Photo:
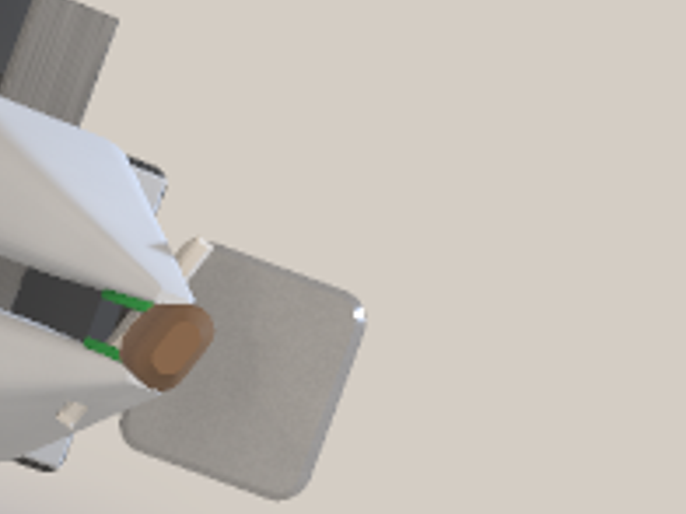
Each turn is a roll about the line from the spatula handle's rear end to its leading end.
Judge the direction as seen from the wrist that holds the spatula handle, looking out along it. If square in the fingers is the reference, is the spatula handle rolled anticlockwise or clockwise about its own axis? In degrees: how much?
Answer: 17.6° anticlockwise
